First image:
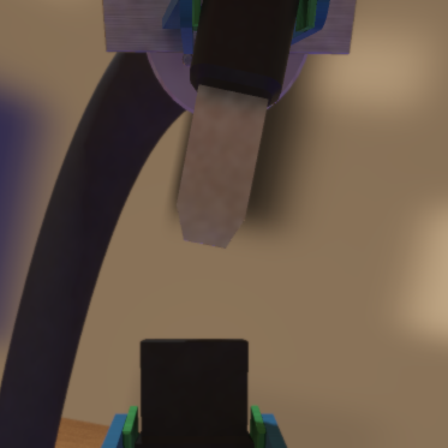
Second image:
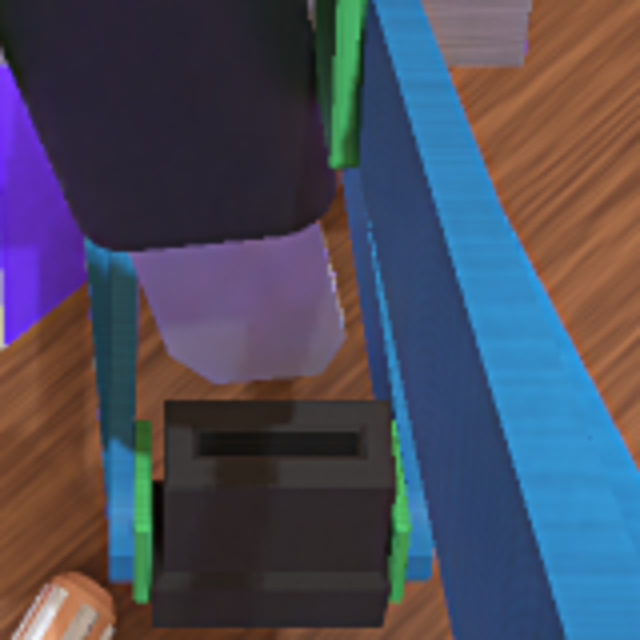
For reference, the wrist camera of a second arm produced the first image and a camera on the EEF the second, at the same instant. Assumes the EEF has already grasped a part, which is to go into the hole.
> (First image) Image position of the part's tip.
(204, 244)
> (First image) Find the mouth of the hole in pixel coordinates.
(194, 339)
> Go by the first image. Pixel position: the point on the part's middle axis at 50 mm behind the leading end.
(243, 39)
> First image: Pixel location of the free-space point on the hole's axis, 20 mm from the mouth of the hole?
(194, 257)
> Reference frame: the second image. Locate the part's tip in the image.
(268, 375)
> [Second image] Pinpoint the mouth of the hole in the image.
(279, 441)
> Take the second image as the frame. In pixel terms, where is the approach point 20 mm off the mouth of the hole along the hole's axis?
(289, 354)
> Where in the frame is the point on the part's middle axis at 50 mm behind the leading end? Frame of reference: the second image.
(179, 94)
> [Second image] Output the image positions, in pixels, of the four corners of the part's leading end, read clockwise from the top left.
(215, 375), (320, 365), (321, 374), (215, 384)
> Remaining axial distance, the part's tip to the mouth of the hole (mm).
23.8 mm
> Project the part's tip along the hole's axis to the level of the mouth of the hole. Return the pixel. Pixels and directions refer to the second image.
(257, 479)
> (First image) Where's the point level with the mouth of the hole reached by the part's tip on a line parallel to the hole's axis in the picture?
(204, 338)
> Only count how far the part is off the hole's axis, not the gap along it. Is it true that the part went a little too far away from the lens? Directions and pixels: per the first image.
Yes
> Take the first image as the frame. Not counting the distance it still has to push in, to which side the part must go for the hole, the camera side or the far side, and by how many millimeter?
To the camera side, 4.3 mm.
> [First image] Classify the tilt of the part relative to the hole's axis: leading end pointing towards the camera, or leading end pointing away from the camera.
Towards
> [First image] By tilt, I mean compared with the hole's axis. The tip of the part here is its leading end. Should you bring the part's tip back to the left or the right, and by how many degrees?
The right, 11°
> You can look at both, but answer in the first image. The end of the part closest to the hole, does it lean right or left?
It leans left.
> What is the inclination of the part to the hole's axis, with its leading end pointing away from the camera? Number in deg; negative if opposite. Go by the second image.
3
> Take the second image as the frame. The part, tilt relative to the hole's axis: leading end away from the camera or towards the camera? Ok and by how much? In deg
Away, 3 degrees
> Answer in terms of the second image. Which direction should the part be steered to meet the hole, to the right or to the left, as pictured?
It should be steered to the right.
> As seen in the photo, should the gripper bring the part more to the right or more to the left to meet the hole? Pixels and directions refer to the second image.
It should bring it more to the right.
